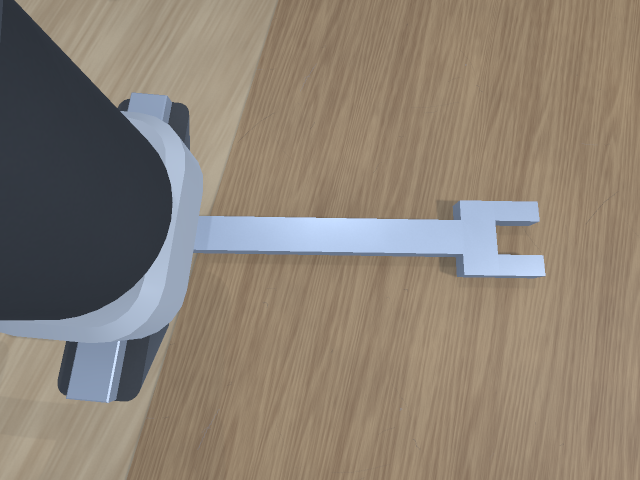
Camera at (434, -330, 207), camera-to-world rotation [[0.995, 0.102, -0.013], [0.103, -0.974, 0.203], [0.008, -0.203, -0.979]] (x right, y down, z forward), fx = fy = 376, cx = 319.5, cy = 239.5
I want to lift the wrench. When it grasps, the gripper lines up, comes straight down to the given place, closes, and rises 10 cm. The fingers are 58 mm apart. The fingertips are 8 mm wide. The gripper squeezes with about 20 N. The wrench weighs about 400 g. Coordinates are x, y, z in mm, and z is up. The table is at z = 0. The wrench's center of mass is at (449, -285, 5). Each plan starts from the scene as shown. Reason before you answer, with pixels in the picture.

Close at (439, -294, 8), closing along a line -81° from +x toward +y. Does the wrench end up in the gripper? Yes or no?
Open fingertips: (329, 199) and (335, 305)
Their height above the table: 8 mm
Way in: clear.
The fingers overlap it by 3 mm from their tips.
Width at the pads: 18 mm
Once gripped, the pads press on it head-on.
Weight: about 400 g
Center of mass: (352, 237), 11 mm horizontally from the middle of where it's gripped
The pads can hold that.
Answer: Yes

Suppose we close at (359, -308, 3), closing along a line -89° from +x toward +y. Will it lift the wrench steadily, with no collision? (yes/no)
Open fingertips: (176, 315) and (193, 210)
Their height above the table: 3 mm
Way in: clear.
The fingers overlap it by 8 mm from their tips.
Width at the pads: 19 mm
Once gripped, the pads press on it about 10° from head-on.
Weight: about 400 g
Center of mass: (352, 237), 90 mm horizontally from the middle of where it's gripped
That's more twist than the pads can resist.
Answer: no

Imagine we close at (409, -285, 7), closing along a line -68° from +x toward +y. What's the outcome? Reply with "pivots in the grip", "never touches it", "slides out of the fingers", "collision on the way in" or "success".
Open fingertips: (267, 180) and (294, 279)
Their height above the table: 7 mm
Way in: clear.
The fingers overlap it by 4 mm from their tips.
They meet a corner or a slope.
That's too steep for friction to hold.
Answer: slides out of the fingers

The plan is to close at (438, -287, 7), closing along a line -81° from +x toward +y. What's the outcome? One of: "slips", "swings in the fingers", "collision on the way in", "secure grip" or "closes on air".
Open fingertips: (329, 187) and (335, 292)
Their height above the table: 7 mm
Way in: clear.
The fingers overlap it by 4 mm from their tips.
Width at the pads: 18 mm
Once gripped, the pads press on it head-on.
Weight: about 400 g
Center of mass: (352, 237), 11 mm horizontally from the middle of where it's gripped
The pads can hold that.
Answer: secure grip

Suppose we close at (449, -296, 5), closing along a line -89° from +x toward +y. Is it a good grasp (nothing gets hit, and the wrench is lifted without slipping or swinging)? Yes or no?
Open fingertips: (346, 311) and (354, 205)
Their height above the table: 5 mm
Way in: clear.
The fingers overlap it by 6 mm from their tips.
Width at the pads: 18 mm
Once gripped, the pads press on it head-on.
Weight: about 400 g
Center of mass: (352, 237), 0 mm horizontally from the middle of where it's gripped
The pads can hold that.
Answer: Yes

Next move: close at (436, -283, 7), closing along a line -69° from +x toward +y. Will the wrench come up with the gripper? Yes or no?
Open fingertips: (315, 181) and (344, 281)
Their height above the table: 7 mm
Way in: clear.
The fingers overlap it by 4 mm from their tips.
They meet a corner or a slope.
That's too steep for friction to hold.
Answer: No
